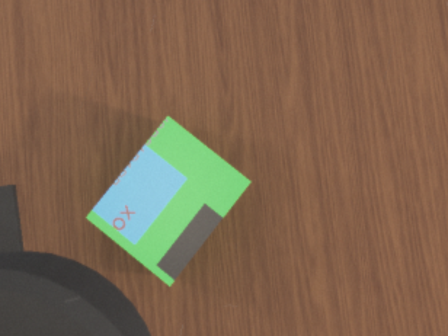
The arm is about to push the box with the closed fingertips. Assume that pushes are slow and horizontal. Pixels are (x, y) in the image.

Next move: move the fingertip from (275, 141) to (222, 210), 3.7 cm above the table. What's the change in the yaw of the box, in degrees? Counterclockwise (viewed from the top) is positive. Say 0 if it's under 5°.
-22
